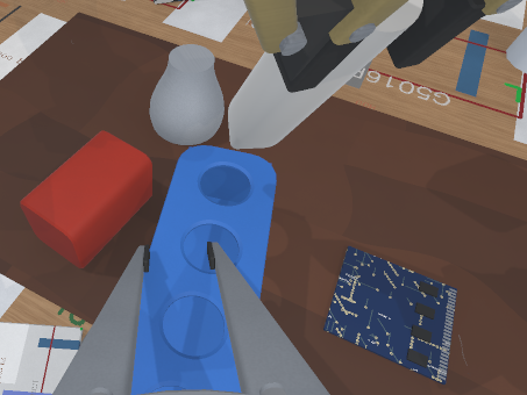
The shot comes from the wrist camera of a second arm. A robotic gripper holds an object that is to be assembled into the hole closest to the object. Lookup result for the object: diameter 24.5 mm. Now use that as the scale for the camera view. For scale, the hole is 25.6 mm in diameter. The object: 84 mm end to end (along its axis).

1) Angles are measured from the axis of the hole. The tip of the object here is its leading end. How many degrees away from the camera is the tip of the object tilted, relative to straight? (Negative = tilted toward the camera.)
16°
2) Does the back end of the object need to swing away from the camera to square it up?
Yes
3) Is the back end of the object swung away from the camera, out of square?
No
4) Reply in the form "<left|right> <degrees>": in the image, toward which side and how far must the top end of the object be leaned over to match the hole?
left 15
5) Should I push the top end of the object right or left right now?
Left
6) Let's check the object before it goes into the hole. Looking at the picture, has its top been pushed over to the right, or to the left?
Right
